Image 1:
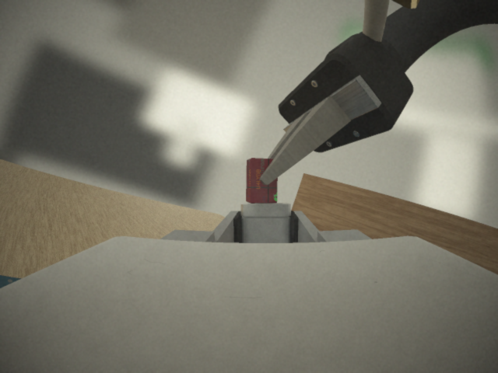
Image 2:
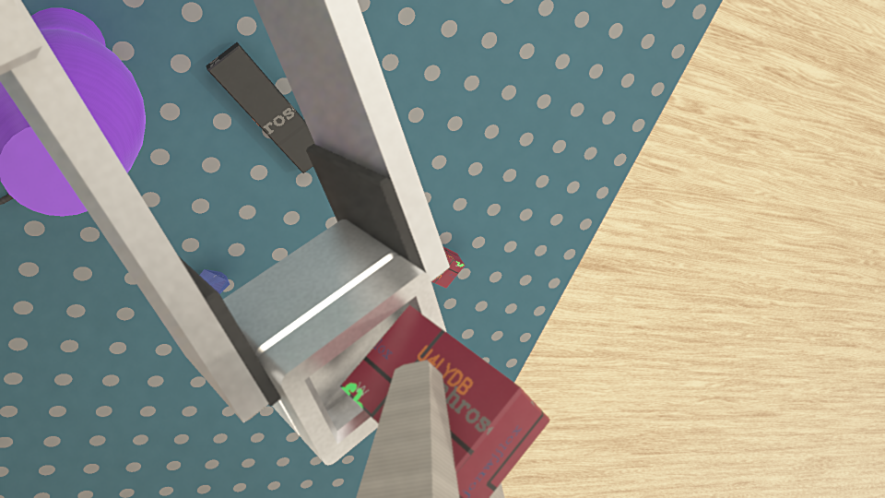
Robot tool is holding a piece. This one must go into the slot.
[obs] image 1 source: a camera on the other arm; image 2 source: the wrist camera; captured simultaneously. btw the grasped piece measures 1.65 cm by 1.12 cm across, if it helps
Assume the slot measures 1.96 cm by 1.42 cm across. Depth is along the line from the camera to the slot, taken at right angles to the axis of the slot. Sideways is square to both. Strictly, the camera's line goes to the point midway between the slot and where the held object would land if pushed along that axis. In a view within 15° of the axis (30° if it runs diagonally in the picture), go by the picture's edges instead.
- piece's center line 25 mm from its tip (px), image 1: [261, 161]
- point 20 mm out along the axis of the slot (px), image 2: [457, 440]
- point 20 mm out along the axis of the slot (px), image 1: [265, 170]
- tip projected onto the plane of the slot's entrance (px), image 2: [389, 358]
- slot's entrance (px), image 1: [265, 203]
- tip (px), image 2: [391, 359]

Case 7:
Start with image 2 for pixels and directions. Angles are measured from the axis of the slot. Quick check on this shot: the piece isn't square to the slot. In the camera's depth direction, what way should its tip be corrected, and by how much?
Toward the camera, 3°

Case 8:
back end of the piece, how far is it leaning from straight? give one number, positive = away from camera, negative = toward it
-3°
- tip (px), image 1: [261, 202]

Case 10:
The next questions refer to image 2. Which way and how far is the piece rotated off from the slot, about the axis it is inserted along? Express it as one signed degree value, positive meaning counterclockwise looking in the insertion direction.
+18°
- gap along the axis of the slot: 0.5 mm
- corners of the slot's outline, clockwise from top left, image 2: [313, 380], [412, 305], [431, 361], [341, 435]
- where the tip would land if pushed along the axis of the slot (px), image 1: [261, 203]
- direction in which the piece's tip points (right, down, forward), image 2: [-0.61, -0.38, 0.69]
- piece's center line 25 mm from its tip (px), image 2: [493, 446]
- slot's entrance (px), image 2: [376, 370]

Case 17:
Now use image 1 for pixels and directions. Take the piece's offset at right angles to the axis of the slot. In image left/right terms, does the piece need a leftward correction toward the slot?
No

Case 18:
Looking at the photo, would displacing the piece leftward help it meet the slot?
No

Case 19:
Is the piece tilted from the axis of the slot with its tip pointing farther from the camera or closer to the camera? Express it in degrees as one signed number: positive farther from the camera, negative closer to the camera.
2

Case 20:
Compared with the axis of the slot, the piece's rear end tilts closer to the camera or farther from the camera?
closer
